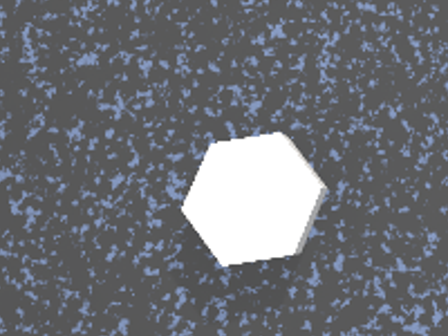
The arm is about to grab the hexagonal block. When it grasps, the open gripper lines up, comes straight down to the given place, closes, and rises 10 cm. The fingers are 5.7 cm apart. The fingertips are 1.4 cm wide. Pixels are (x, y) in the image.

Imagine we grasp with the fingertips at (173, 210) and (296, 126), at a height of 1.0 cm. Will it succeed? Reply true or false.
true
